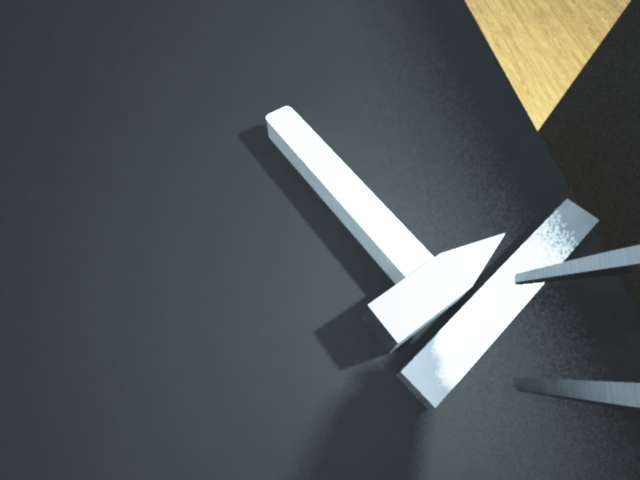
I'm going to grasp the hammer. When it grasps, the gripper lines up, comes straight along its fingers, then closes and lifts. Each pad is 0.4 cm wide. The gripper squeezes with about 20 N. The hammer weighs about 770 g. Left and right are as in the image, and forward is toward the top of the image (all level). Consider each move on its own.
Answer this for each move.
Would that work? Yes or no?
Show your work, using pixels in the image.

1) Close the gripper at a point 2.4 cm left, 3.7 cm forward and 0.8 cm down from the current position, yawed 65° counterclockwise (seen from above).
Open fingertips: (420, 250) and (498, 302)
Their height above the table: 4.4 cm
Way in: clear.
Between the pads: nothing. They close 1.6 cm short of it.
Answer: No

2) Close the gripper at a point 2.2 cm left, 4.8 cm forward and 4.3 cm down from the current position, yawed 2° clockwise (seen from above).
Open fingertips: (435, 316) and (447, 248)
Their height above the table: 1.0 cm
Way in: a finger hits the hammer at (482, 240).
Answer: No
